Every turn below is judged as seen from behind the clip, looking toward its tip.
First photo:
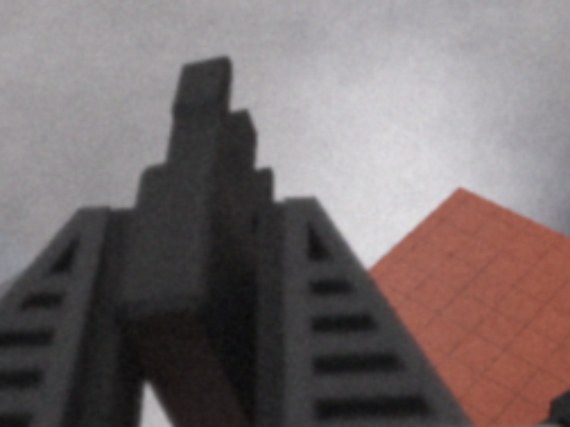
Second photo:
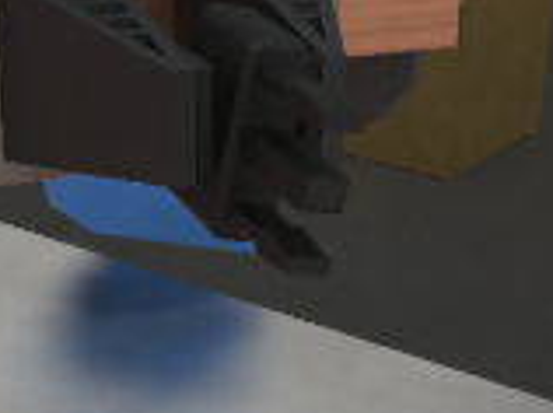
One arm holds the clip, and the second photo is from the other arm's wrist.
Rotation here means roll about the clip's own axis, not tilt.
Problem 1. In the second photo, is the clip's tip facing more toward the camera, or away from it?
toward
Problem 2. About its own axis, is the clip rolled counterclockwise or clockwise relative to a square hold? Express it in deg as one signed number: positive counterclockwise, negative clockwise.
13
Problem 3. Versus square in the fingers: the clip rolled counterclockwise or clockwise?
counterclockwise
